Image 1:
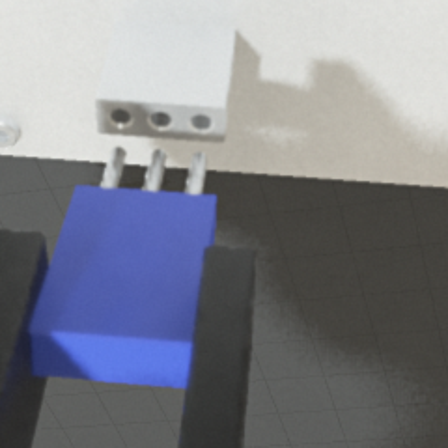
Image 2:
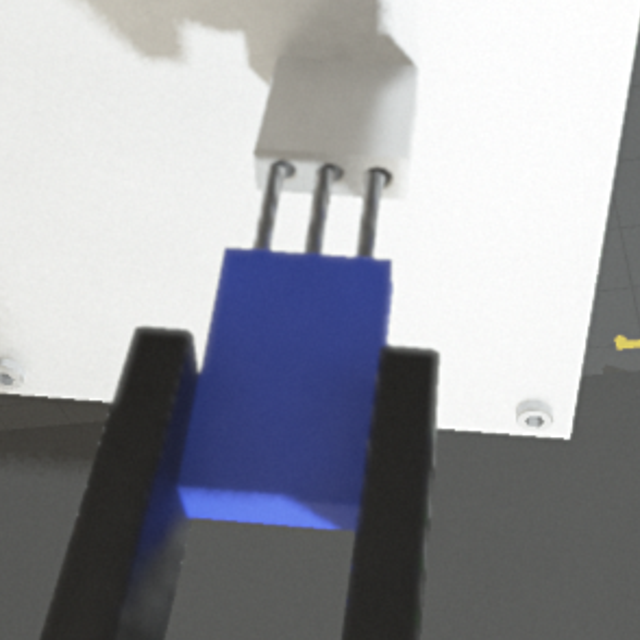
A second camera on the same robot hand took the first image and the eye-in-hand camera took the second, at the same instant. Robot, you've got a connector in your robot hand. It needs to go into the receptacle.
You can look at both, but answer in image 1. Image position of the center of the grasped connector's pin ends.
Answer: [159, 155]
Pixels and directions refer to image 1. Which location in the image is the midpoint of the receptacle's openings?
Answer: [160, 121]
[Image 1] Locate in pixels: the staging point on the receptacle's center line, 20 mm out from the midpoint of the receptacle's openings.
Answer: [138, 242]
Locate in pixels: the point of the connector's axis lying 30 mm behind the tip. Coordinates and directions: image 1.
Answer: [121, 316]
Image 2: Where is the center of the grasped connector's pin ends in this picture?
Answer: [324, 173]
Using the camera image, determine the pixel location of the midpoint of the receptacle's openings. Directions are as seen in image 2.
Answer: [330, 174]
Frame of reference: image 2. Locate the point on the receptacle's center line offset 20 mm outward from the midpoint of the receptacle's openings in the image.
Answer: [304, 316]
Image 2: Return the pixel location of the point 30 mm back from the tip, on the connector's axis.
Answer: [284, 442]
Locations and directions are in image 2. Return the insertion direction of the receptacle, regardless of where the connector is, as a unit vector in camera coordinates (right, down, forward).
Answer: [0.09, -0.69, 0.72]
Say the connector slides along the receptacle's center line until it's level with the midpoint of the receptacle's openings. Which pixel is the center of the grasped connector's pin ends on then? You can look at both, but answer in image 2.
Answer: [328, 153]
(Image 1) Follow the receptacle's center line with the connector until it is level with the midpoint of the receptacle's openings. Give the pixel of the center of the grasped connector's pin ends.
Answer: [162, 138]
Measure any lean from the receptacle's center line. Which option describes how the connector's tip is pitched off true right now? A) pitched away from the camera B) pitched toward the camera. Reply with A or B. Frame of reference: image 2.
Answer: B
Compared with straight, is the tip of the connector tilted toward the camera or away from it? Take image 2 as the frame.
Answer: The tip is tilted 11° toward the camera.
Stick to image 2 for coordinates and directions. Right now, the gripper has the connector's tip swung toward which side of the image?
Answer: Left
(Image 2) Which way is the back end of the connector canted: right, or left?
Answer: It's canted right.
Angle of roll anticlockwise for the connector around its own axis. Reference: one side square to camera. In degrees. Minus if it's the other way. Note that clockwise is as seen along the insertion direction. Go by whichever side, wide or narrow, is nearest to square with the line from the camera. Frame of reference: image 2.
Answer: 8
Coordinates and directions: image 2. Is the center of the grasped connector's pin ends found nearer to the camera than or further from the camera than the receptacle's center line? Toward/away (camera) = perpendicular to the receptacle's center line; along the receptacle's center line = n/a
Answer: Nearer
